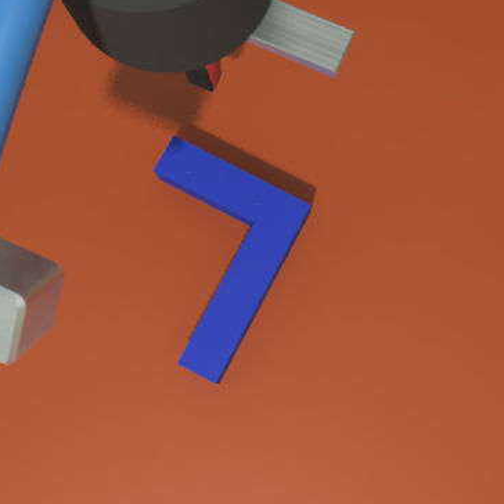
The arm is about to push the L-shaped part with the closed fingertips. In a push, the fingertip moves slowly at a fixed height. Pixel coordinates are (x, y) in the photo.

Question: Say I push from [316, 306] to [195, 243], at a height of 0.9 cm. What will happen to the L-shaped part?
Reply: It slides, and turns clockwise by about 20° (seen from above).
